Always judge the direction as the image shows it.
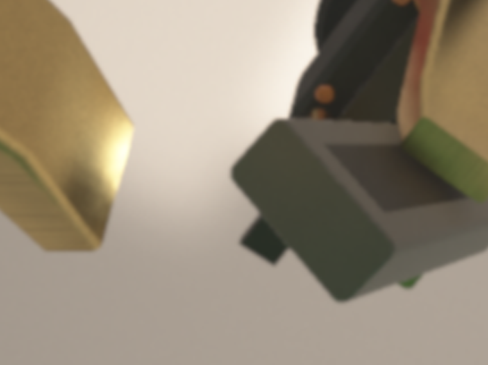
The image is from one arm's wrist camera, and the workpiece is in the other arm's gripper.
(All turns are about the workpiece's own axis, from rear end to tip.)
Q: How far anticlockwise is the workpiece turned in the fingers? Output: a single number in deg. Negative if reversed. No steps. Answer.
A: -5

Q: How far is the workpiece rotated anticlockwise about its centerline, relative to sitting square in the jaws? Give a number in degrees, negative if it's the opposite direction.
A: -5
